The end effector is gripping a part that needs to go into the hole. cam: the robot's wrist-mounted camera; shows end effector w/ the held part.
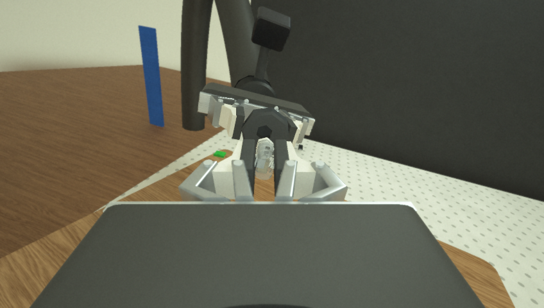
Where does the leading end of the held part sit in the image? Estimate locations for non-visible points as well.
(264, 144)
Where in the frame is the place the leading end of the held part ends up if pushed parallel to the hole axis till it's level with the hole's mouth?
(264, 132)
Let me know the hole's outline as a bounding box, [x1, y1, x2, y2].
[256, 125, 271, 139]
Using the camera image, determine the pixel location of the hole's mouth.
(264, 132)
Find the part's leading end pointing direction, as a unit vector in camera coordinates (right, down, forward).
[-0.03, -0.44, 0.90]
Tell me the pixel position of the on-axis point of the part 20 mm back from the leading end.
(264, 157)
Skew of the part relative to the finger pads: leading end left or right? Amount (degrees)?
0°
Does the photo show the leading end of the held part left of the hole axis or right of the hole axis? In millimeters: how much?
0.5 mm right
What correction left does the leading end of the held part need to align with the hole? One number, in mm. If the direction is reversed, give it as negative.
0.5
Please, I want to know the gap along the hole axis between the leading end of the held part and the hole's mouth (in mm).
26.4
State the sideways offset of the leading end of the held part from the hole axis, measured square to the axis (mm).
0.7
